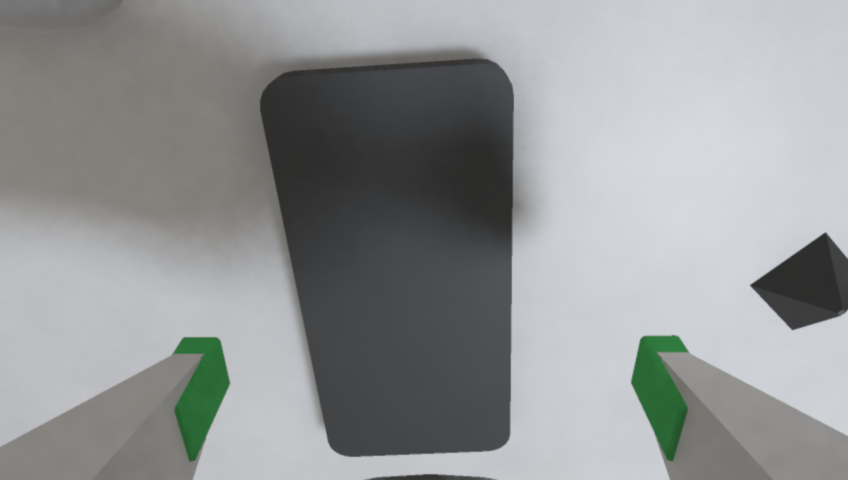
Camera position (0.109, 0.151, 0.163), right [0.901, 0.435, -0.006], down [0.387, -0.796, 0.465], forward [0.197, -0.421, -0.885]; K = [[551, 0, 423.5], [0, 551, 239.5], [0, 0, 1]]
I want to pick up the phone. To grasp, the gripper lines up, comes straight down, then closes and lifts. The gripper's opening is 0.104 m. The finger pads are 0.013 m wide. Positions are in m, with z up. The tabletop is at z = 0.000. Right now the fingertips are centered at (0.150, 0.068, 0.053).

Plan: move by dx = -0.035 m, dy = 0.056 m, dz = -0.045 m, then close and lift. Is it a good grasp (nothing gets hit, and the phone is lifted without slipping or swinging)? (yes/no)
no

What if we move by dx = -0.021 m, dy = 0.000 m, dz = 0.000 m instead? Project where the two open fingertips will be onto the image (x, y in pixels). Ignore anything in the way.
(145, 332) and (565, 331)

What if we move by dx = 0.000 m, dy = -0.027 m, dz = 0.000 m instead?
(199, 429) and (576, 428)

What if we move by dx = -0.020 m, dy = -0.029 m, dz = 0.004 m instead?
(116, 421) and (510, 420)

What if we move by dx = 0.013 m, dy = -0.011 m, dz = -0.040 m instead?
(292, 320) and (605, 319)

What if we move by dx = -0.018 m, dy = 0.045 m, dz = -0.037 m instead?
(254, 134) and (635, 131)

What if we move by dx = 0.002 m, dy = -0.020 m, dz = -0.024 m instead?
(239, 358) and (575, 357)

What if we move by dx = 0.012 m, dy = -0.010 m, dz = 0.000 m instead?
(258, 403) and (648, 402)
